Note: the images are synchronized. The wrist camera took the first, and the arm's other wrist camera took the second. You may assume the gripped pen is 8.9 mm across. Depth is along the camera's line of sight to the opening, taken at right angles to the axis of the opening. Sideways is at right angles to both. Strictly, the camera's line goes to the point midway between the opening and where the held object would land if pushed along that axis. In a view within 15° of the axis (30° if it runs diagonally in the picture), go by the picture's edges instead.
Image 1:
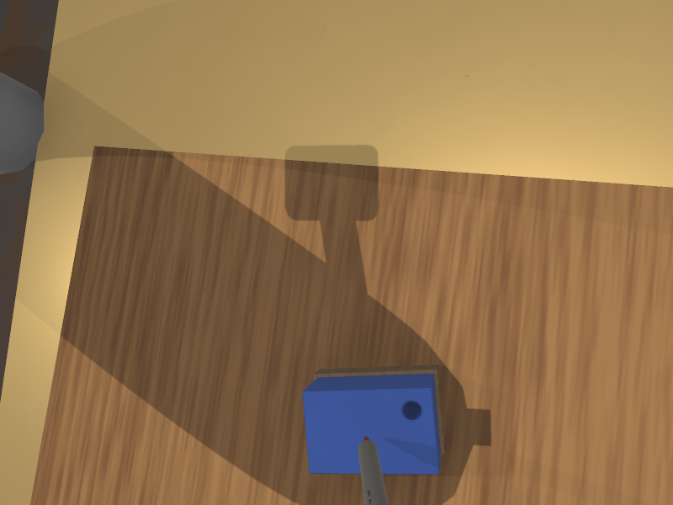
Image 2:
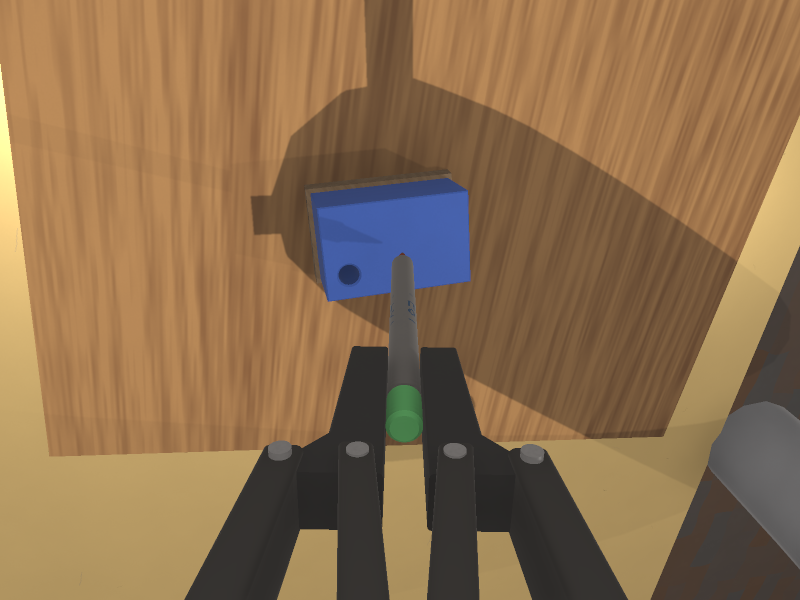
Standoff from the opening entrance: 8.5 mm
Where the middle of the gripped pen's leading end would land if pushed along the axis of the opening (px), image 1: (368, 431)

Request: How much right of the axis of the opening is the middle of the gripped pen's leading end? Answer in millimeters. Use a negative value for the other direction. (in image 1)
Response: -17.3

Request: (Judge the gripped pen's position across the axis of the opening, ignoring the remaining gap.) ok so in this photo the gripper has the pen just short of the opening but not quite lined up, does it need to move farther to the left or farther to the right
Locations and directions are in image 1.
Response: farther to the right

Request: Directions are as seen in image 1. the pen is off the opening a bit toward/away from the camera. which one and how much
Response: away, 18.9 mm

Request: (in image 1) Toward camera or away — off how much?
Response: 18.9 mm away from the camera.
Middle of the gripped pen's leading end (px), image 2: (402, 253)
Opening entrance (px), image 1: (412, 411)
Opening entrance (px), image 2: (349, 275)
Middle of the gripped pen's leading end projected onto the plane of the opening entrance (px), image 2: (398, 247)
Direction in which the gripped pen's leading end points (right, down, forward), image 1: [0.00, 0.00, 1.00]
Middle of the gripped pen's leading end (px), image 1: (365, 436)

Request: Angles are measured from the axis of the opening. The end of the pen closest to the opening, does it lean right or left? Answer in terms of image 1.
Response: It leans left.

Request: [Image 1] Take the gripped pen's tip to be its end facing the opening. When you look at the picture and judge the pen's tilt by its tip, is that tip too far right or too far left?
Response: The tip is too far left.

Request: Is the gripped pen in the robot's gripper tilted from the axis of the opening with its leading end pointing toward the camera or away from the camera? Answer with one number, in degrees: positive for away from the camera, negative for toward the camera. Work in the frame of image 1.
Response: 5

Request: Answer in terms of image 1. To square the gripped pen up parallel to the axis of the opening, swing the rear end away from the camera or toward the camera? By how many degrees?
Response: Away, 5°
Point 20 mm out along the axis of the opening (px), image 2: (355, 290)
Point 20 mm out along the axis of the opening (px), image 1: (408, 423)
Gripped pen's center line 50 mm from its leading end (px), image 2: (402, 293)
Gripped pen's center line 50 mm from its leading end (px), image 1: (372, 479)
